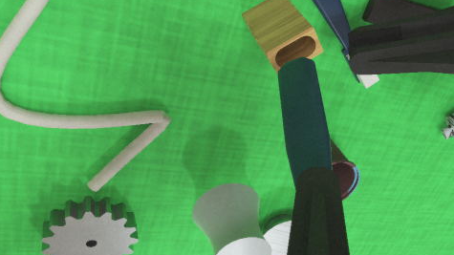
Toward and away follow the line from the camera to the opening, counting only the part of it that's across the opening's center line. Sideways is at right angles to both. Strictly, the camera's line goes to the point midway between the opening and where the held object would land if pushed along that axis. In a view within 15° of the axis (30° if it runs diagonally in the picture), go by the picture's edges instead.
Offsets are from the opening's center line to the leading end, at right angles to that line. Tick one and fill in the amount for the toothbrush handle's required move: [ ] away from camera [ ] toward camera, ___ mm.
Away from camera, 6.1 mm
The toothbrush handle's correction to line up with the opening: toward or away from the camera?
Away
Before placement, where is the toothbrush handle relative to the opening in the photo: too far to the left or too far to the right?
It's too far to the left.
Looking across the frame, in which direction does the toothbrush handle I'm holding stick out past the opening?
To the left.
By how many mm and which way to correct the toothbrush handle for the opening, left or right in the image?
2.9 mm right
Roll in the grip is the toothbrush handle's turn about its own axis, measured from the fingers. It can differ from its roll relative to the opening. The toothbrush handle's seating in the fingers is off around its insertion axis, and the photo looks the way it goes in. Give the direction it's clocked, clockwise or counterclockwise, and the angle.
counterclockwise, 21°
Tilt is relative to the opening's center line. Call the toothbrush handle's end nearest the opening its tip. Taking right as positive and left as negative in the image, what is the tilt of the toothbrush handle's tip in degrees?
16°
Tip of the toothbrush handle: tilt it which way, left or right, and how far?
16° to the left
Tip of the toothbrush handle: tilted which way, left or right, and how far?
16° to the right
